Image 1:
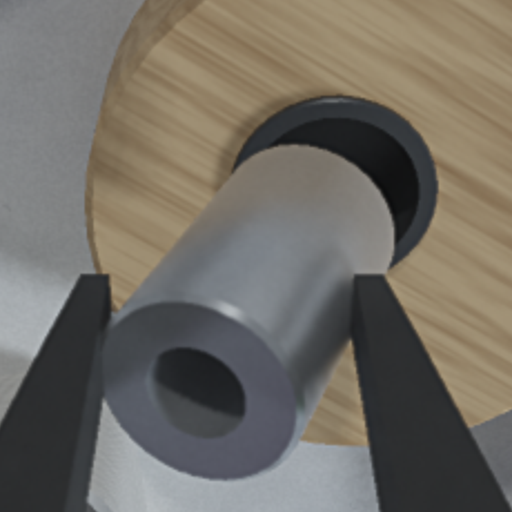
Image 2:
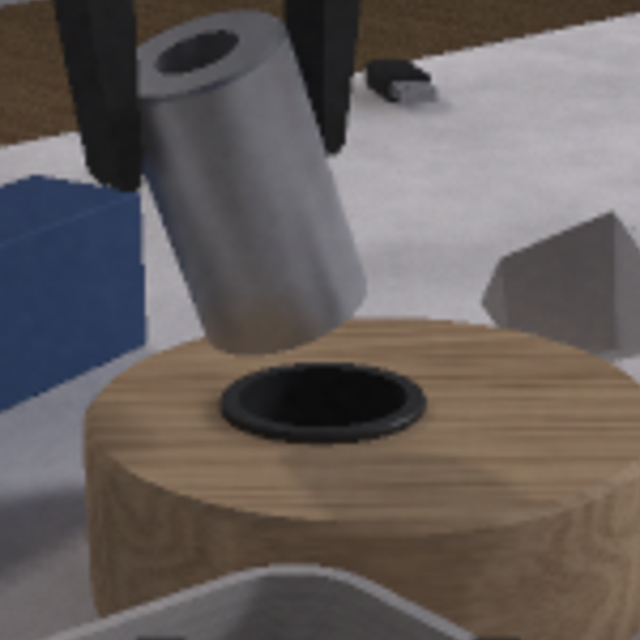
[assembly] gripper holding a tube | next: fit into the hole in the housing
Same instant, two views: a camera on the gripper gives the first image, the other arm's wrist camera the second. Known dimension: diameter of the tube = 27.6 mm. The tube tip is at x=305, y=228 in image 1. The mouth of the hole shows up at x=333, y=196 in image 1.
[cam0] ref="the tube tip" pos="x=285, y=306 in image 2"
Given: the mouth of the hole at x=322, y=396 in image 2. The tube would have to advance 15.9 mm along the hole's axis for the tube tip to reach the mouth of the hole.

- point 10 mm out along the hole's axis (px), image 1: x=338, y=224
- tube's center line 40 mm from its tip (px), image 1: x=211, y=369
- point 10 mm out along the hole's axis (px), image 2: x=322, y=338
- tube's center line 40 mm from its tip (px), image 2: x=207, y=85
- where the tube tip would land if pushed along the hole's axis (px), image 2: x=286, y=398
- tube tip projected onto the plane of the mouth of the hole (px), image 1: x=299, y=183

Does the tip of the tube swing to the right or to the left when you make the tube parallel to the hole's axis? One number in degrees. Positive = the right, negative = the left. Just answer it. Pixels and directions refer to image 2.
-16

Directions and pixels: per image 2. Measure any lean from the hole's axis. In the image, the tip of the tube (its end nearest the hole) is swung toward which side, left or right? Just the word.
right

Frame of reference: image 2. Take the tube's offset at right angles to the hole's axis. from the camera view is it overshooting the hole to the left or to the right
to the left

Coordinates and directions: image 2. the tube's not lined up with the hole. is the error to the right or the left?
to the left

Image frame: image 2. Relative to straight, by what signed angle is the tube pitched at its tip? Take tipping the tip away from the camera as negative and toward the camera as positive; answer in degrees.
-12°

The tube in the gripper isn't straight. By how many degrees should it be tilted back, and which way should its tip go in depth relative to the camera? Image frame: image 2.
12°, tip toward the camera

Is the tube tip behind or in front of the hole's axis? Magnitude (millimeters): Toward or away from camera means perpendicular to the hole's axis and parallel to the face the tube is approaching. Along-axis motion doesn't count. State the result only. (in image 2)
in front, 1 mm
